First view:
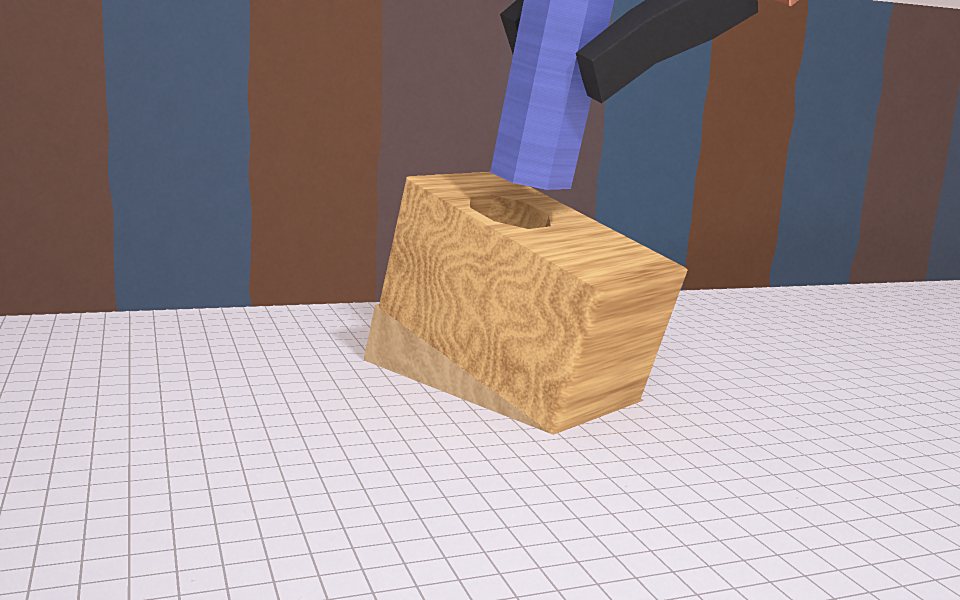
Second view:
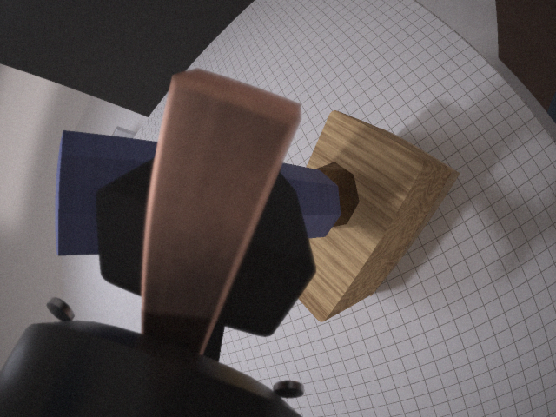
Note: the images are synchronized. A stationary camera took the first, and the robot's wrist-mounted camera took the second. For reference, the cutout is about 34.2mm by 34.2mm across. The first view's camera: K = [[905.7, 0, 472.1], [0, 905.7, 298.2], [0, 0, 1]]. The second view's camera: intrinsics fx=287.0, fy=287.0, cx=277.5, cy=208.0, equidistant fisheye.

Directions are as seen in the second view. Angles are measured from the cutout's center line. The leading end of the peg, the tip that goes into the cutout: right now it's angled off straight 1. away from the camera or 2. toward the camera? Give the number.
1
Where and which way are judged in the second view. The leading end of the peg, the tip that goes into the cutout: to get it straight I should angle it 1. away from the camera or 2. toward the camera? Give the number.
2
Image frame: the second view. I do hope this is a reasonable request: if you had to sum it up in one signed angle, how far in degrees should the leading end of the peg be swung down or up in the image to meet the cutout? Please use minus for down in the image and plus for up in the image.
+3°
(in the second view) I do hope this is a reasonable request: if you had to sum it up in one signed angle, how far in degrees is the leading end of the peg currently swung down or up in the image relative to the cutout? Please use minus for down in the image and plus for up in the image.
-3°
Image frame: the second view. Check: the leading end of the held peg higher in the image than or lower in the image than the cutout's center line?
lower
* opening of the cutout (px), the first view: [510, 211]
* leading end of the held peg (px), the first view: [530, 176]
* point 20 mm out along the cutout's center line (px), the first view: [522, 165]
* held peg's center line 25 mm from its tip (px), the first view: [543, 116]
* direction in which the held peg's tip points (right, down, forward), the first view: [-0.18, 0.91, 0.36]
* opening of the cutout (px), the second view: [330, 195]
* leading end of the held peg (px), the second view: [311, 204]
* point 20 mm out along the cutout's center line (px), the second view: [306, 195]
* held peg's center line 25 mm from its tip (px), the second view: [276, 203]
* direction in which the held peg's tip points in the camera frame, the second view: [0.70, 0.02, 0.72]
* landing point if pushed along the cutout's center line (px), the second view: [330, 203]
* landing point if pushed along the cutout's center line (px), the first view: [520, 214]
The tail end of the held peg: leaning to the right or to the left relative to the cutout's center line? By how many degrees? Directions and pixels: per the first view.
left, 3 degrees
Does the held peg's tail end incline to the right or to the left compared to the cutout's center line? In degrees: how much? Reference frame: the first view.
left, 3 degrees
